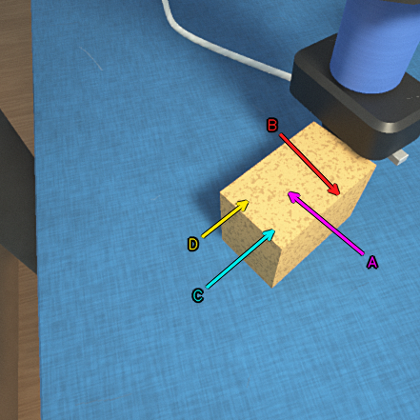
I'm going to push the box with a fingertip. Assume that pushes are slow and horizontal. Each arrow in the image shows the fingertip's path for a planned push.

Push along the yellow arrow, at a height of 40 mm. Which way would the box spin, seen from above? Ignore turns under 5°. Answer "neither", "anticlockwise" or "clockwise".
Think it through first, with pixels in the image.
The push goes from (202, 236) to (246, 202).
In the image, it goes mostly right.
The center of mass is at (292, 205). Projected to the push's height, it's at (294, 198).
The push's line passes above the center of mass.
Pushing right, above the center of mass, turns it clockwise.
Answer: clockwise
